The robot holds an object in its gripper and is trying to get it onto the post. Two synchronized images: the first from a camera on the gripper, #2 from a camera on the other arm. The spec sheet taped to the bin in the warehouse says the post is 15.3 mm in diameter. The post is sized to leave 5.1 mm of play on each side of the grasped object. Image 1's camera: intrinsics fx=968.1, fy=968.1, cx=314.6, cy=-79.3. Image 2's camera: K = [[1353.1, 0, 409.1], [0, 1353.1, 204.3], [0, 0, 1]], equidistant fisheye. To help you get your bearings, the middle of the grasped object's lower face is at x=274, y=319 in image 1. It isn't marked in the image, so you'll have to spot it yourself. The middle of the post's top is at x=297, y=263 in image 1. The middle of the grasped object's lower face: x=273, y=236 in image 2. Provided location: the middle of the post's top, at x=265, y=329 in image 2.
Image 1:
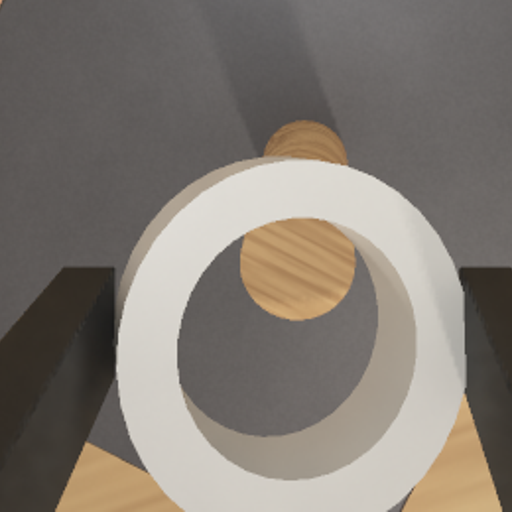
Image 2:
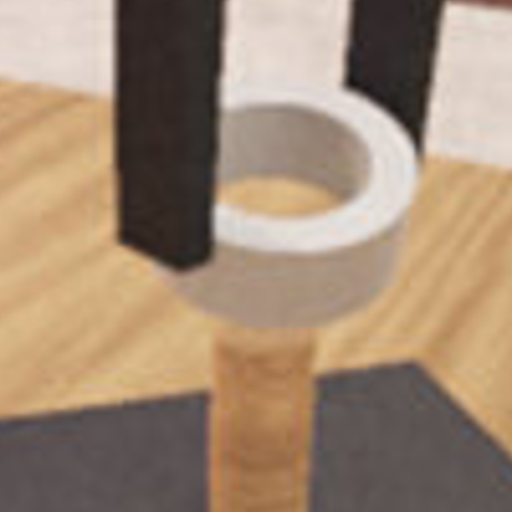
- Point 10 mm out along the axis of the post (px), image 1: x=295, y=294
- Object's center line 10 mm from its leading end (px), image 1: x=291, y=336
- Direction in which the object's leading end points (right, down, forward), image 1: [-0.22, 0.21, 0.95]
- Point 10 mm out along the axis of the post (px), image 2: x=268, y=267
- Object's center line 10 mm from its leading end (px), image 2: x=278, y=183
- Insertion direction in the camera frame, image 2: [-0.09, 0.93, 0.36]
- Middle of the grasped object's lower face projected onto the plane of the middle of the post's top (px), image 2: x=269, y=321
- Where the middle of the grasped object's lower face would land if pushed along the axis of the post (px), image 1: x=279, y=273
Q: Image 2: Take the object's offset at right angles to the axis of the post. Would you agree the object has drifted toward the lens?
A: No
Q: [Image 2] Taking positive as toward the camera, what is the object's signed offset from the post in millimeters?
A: -2.7 mm
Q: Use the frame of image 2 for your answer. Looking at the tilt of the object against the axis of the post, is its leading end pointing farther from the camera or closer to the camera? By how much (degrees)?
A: 19° farther
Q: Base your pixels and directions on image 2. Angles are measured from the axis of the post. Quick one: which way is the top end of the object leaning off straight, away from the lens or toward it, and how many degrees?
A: Toward the lens, 19°
